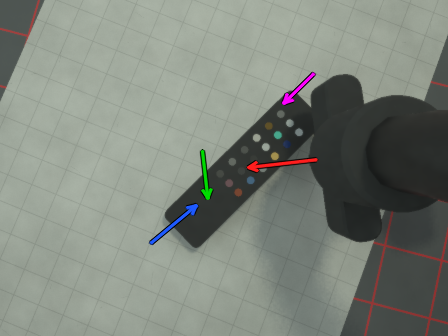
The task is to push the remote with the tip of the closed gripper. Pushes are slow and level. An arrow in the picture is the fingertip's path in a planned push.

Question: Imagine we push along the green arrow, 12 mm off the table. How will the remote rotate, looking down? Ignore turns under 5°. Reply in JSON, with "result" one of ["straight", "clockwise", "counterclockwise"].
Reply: {"result": "counterclockwise"}
